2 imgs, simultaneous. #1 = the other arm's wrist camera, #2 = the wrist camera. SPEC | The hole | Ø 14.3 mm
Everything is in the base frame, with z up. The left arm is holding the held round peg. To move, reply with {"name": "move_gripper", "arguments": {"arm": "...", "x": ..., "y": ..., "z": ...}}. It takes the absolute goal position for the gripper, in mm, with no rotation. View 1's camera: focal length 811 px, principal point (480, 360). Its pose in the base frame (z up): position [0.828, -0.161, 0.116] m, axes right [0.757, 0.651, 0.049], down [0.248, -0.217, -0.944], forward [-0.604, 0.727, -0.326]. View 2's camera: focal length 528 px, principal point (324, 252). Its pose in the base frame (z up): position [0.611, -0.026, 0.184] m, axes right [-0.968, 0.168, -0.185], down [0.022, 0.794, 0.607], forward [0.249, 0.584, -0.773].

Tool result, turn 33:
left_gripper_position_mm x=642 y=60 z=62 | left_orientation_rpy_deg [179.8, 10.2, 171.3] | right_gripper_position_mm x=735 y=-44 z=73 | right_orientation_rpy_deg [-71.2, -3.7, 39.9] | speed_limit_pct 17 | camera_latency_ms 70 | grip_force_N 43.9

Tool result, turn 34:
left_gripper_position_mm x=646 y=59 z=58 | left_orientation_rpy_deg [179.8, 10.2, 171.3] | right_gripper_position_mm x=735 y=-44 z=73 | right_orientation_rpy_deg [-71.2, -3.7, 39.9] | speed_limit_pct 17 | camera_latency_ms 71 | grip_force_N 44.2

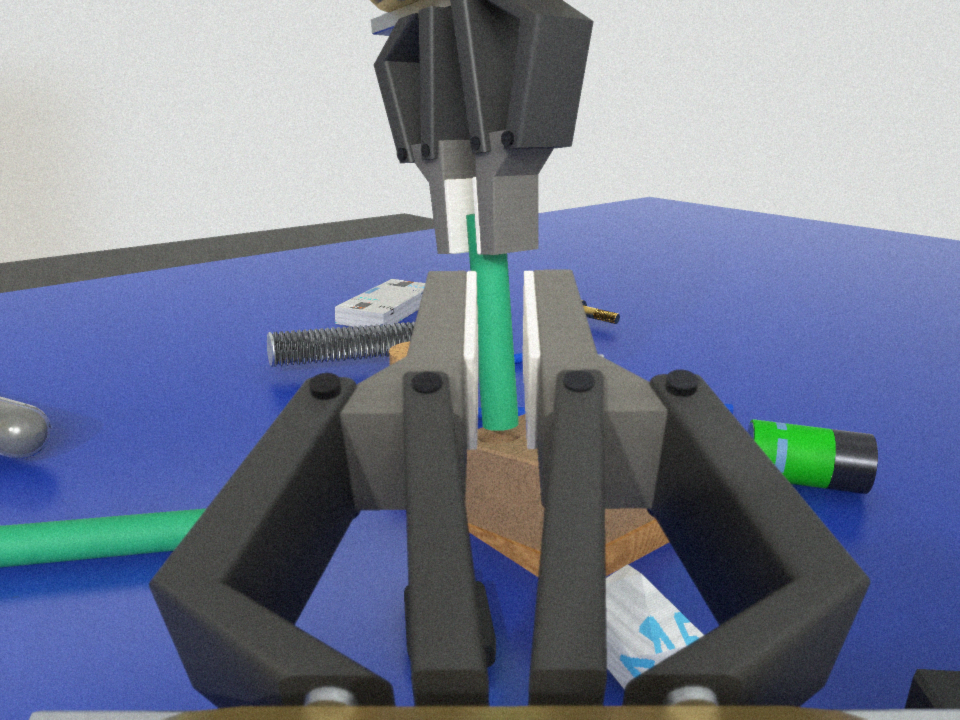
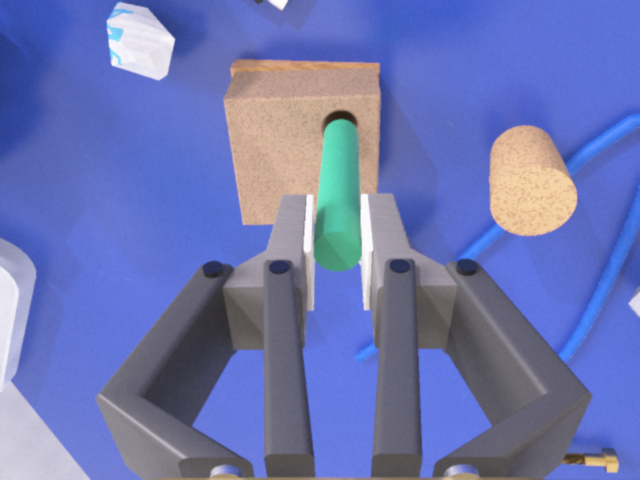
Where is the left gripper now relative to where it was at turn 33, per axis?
x=4 y=-1 z=-4
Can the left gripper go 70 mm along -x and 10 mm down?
{"name": "move_gripper", "arguments": {"arm": "left", "x": 576, "y": 59, "z": 48}}
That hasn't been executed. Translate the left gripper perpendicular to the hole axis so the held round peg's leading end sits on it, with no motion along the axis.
{"name": "move_gripper", "arguments": {"arm": "left", "x": 646, "y": 58, "z": 58}}
